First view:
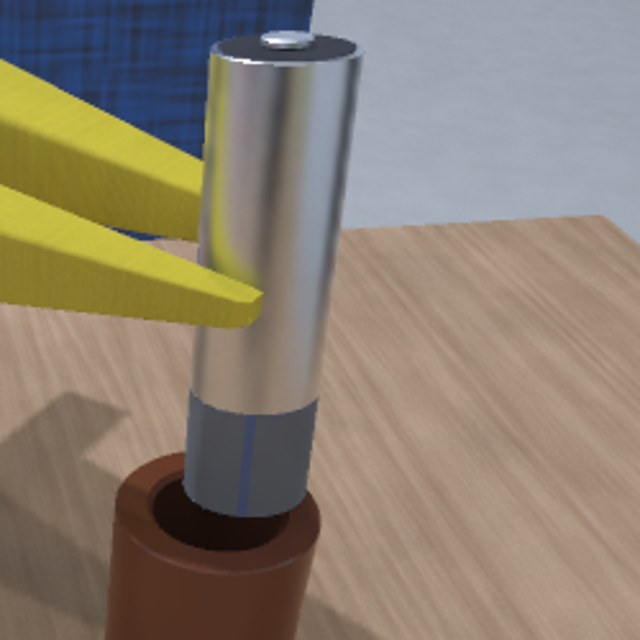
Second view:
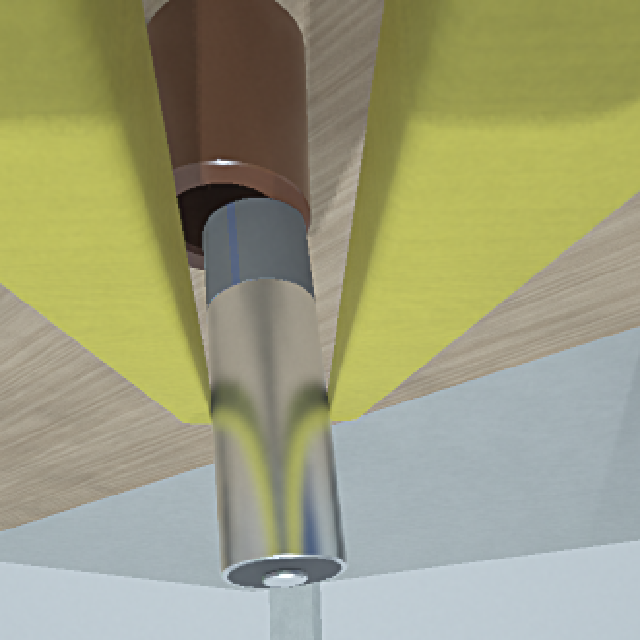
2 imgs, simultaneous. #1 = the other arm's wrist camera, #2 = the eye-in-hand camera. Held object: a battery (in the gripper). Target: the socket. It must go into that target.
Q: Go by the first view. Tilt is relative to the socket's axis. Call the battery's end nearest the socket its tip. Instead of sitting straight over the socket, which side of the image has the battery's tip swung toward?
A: Right
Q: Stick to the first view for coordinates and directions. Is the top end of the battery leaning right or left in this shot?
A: Left.
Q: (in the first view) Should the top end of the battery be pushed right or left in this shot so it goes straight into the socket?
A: Right.
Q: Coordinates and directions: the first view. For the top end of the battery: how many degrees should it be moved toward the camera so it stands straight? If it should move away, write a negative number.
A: +5°
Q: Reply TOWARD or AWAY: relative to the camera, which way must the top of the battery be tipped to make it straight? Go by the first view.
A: TOWARD
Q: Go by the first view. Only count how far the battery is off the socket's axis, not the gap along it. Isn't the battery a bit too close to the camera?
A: No
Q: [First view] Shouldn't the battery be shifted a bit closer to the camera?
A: Yes
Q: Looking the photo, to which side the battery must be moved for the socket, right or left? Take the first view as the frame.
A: Left
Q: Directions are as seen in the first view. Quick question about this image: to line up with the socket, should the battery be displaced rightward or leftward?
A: It should be displaced leftward.
